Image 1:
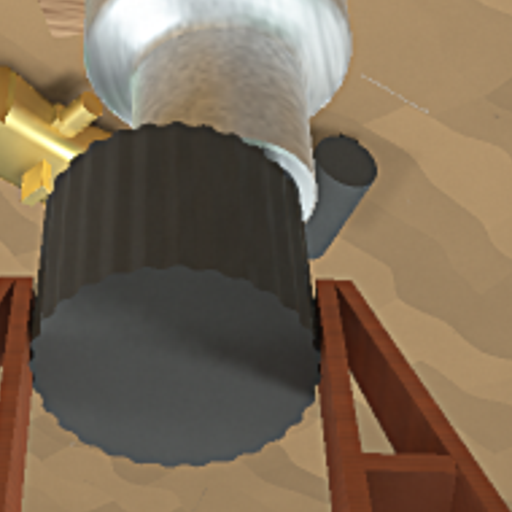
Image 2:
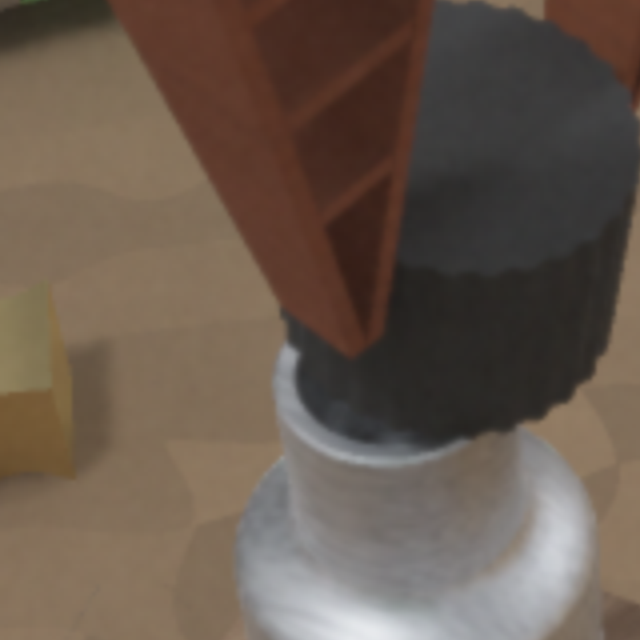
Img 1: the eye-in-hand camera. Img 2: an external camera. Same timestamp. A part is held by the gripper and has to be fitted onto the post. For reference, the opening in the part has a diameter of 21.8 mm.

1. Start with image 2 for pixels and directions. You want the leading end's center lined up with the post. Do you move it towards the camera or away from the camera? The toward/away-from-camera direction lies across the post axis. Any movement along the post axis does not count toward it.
towards
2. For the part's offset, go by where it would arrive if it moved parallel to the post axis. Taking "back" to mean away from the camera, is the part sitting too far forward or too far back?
too far back
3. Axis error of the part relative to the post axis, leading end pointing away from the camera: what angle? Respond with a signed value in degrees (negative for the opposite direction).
+7
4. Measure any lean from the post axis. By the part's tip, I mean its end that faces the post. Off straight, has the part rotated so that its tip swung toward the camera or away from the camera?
Away from the camera
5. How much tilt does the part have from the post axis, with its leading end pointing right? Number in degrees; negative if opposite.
-7
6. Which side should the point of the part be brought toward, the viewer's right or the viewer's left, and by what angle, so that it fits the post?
The viewer's right, 7°
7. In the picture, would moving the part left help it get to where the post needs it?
Yes
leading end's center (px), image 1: (172, 223)
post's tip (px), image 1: (223, 200)
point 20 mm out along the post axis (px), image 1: (231, 359)
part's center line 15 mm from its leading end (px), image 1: (173, 326)
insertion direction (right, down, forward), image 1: [0.07, -0.69, 0.72]
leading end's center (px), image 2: (446, 302)
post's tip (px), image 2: (394, 369)
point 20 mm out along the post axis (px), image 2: (372, 192)
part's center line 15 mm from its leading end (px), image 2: (459, 182)
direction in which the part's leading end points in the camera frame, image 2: [-0.10, 0.52, 0.85]
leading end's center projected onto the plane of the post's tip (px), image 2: (450, 337)
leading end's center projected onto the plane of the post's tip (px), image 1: (171, 193)
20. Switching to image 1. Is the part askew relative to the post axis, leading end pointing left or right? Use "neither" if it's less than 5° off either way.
neither
